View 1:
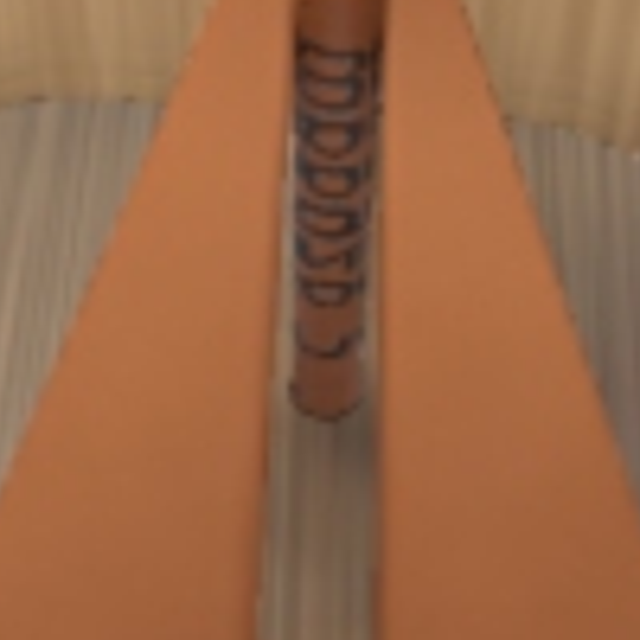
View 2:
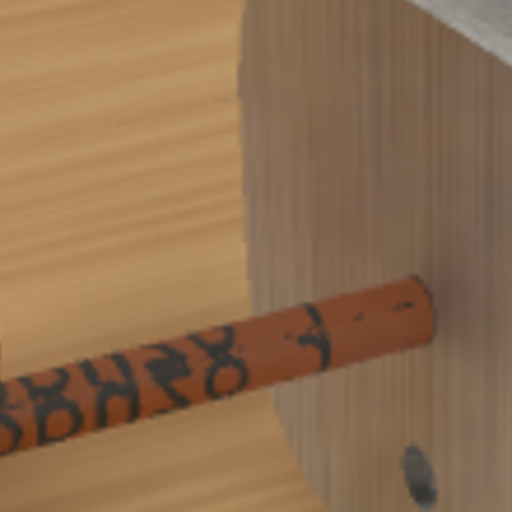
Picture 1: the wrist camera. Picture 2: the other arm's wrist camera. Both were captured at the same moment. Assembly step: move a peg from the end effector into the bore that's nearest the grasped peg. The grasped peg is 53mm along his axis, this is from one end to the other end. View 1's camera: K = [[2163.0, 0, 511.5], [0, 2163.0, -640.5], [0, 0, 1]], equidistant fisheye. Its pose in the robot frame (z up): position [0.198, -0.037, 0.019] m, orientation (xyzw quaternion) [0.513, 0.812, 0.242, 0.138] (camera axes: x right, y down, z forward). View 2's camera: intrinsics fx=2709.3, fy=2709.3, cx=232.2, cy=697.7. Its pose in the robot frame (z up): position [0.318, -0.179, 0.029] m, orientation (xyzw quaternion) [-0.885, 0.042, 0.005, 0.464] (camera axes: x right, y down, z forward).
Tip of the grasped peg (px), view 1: (325, 386)
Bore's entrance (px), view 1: (325, 387)
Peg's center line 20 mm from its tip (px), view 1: (330, 251)
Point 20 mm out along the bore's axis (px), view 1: (330, 253)
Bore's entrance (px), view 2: (418, 310)
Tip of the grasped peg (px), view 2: (416, 311)
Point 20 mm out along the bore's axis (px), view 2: (196, 368)
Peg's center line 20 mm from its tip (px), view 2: (194, 369)
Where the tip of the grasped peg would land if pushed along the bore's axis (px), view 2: (418, 310)
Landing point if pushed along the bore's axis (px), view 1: (325, 387)
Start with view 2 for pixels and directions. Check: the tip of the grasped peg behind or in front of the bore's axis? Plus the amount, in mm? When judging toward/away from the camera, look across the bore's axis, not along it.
0.0 mm
